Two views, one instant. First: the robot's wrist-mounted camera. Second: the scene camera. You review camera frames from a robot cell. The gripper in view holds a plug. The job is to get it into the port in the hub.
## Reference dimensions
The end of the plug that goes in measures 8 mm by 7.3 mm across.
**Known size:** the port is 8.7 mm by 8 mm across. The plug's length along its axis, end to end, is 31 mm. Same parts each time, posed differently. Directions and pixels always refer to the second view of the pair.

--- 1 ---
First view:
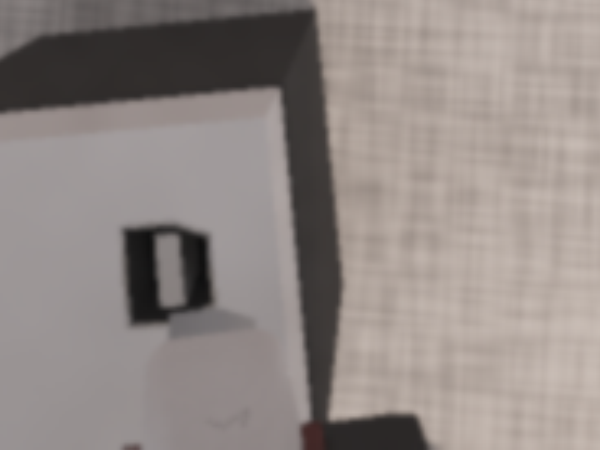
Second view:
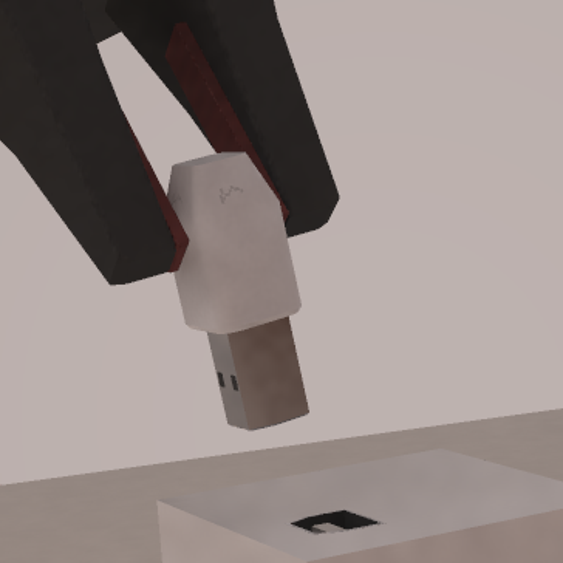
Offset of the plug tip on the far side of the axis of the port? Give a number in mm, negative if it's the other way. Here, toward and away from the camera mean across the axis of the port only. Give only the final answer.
0.7
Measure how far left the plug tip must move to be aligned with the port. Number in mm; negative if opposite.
-6.8
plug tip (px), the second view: (266, 419)
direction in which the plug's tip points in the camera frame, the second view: [0.20, 0.95, 0.24]

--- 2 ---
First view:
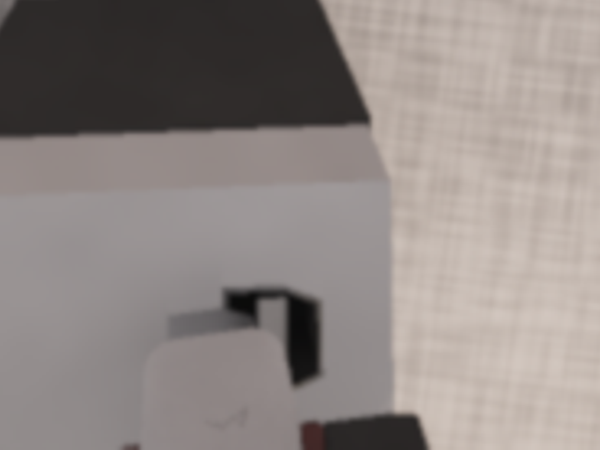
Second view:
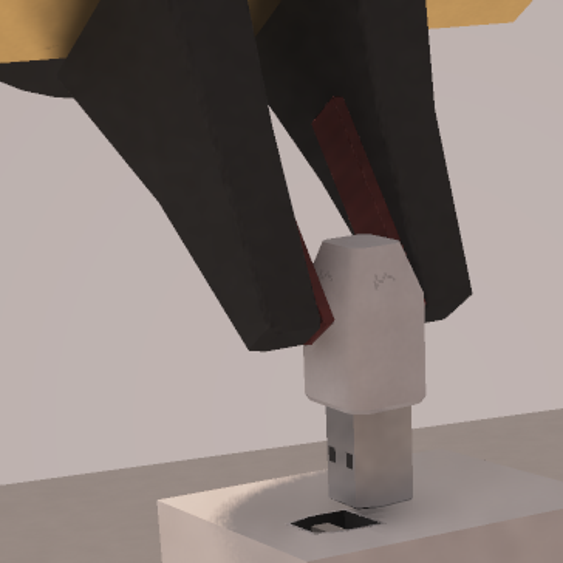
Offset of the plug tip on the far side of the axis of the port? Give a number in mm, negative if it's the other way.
2.7
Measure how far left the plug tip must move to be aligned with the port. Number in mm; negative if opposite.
4.3
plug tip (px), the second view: (367, 498)
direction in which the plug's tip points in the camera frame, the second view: [0.02, 0.96, 0.27]

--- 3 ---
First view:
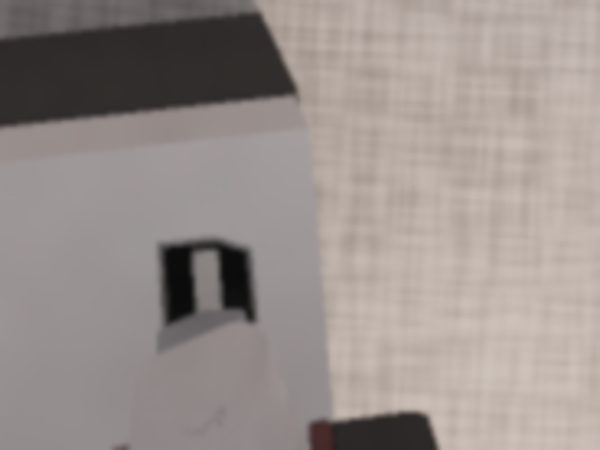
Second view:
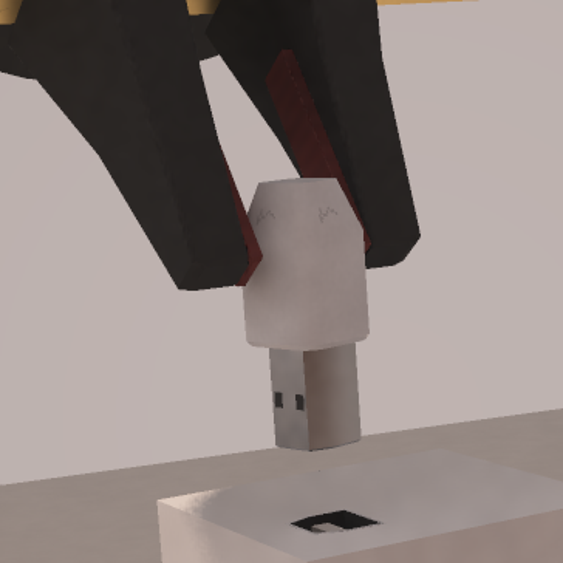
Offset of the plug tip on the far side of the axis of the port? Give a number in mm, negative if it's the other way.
2.4
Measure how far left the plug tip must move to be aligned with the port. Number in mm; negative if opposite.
-1.4
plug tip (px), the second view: (315, 443)
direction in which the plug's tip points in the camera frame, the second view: [0.06, 0.98, 0.19]

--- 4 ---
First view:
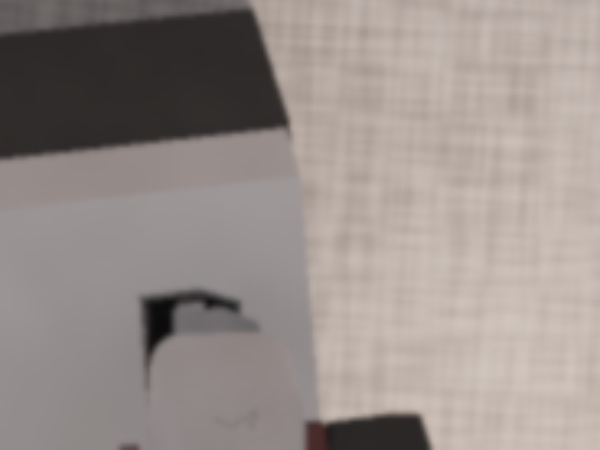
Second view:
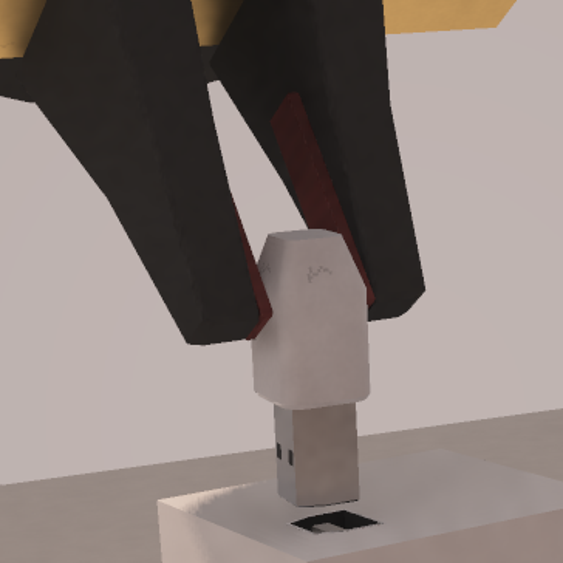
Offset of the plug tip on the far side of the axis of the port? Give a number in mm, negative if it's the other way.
-0.9
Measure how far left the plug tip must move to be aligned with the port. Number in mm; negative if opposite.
-1.6
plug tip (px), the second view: (316, 497)
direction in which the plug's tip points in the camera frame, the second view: [0.04, 0.97, 0.23]

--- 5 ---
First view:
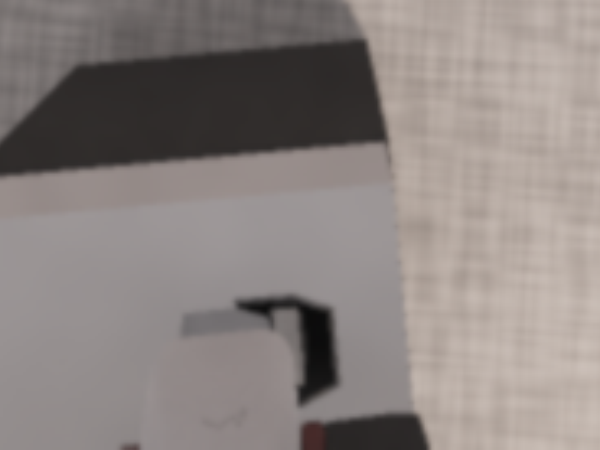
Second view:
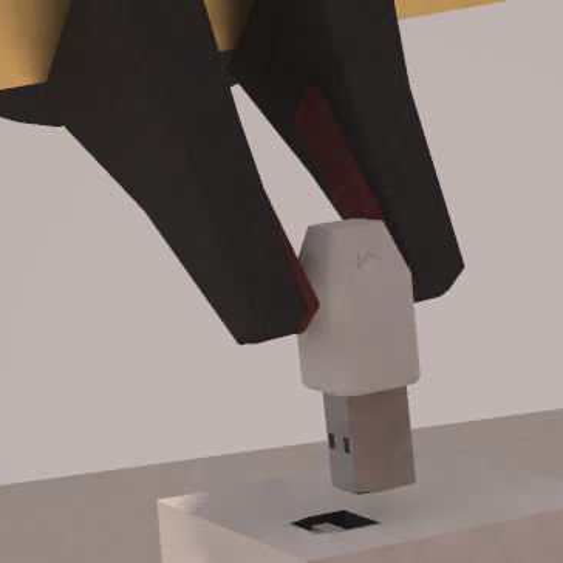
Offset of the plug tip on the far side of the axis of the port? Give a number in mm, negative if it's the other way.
1.2
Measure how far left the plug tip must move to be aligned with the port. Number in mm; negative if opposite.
4.8
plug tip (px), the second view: (371, 484)
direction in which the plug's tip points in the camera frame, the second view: [0.10, 0.97, 0.21]
